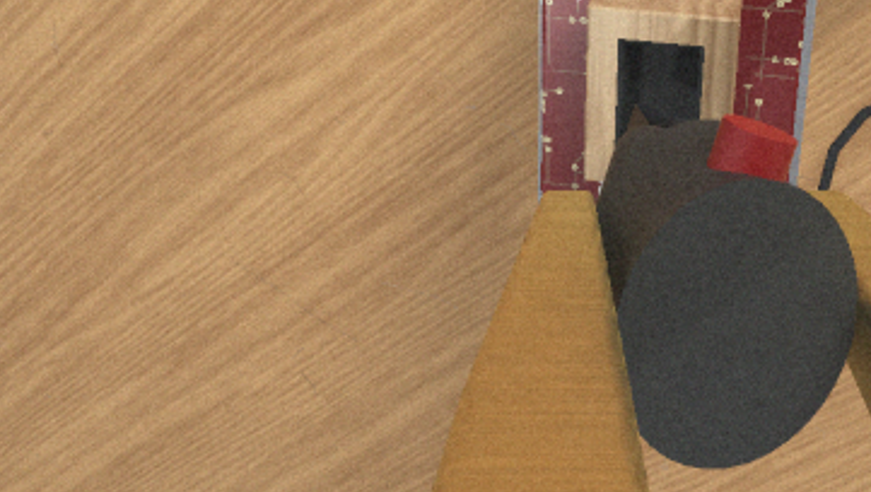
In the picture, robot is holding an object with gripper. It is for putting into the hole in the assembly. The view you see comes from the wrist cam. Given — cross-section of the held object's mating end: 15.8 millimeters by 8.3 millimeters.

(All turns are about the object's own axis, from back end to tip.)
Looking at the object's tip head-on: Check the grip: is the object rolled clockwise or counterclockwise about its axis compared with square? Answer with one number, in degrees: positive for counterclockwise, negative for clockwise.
17
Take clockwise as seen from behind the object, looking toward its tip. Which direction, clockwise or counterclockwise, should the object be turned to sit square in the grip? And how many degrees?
counterclockwise, 17°
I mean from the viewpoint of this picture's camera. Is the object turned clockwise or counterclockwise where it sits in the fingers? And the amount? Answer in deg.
clockwise, 17°
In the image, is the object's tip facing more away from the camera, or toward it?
away
